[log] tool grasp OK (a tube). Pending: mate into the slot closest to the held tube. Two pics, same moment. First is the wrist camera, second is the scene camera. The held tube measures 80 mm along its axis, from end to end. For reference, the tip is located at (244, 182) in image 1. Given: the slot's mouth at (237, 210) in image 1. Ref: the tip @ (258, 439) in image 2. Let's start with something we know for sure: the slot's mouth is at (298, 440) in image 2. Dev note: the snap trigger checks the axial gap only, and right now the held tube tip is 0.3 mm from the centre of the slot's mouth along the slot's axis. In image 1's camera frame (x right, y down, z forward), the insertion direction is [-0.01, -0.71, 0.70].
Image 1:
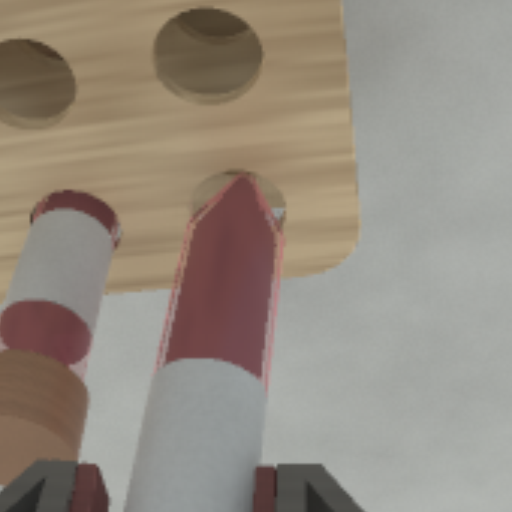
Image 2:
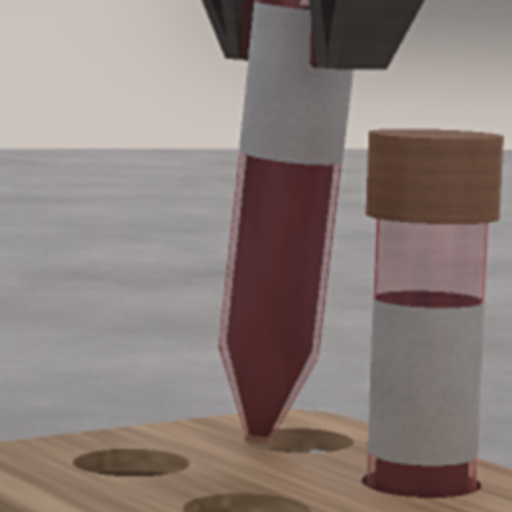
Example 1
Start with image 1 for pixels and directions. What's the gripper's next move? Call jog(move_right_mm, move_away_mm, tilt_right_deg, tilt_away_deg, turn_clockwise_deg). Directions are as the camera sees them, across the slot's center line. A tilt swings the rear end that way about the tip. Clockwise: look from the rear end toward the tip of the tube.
jog(-0.8, 5.8, 4, -4, 0)
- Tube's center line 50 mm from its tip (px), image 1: (196, 470)
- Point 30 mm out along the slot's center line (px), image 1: (227, 353)
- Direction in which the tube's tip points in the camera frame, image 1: [0.06, -0.75, 0.66]
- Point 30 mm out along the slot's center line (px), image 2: (305, 225)
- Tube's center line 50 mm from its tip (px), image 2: (299, 77)
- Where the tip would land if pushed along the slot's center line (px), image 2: (258, 441)
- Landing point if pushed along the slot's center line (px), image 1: (244, 180)
